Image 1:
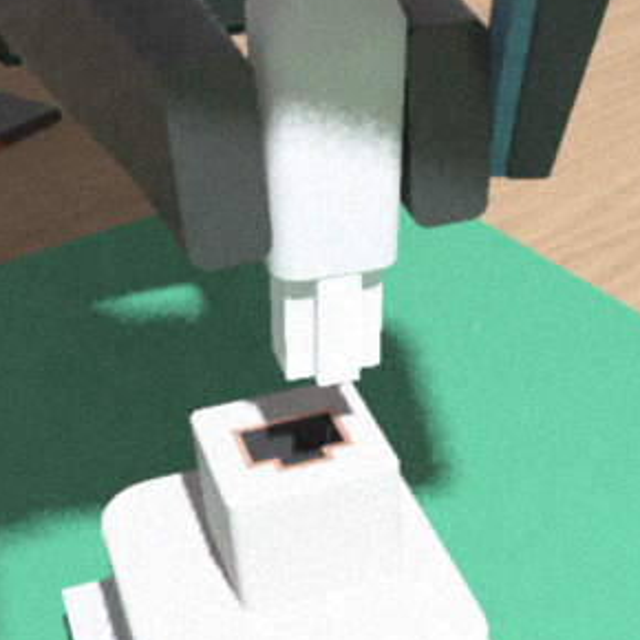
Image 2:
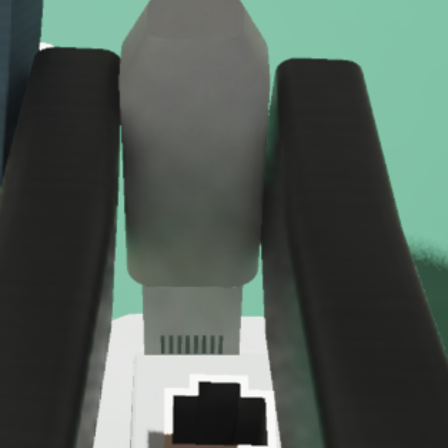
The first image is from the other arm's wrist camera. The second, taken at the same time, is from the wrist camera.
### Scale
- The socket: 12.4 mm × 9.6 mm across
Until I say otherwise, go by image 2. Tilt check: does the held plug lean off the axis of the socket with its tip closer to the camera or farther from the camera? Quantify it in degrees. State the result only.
4° closer
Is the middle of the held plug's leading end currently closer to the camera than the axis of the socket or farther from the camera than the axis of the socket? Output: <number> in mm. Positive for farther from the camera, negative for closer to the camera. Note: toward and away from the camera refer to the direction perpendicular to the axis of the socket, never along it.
3.3
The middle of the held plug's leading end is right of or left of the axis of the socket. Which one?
left
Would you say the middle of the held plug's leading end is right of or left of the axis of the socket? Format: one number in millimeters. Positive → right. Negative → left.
-4.9
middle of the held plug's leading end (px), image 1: [325, 357]
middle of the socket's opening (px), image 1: [291, 437]
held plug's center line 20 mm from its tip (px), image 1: [325, 213]
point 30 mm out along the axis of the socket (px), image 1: [268, 228]
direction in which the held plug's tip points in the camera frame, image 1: [-0.07, 0.73, 0.68]
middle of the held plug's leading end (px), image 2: [191, 335]
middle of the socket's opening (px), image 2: [219, 420]
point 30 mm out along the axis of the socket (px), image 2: [240, 280]
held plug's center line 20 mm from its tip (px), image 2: [192, 222]
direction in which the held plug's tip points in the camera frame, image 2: [-0.01, 0.72, 0.69]
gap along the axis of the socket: 13.5 mm
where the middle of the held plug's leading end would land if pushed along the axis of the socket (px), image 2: [185, 393]
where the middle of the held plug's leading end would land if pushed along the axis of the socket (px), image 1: [333, 445]
